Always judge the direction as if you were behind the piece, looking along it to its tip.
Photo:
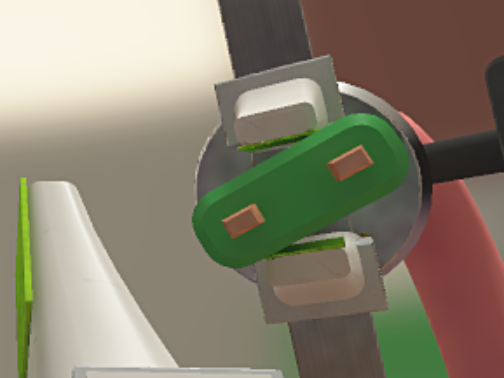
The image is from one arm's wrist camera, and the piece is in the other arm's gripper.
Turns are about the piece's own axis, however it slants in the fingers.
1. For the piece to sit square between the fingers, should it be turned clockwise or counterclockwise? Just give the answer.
counterclockwise

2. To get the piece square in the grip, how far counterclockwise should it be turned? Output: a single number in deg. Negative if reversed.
19
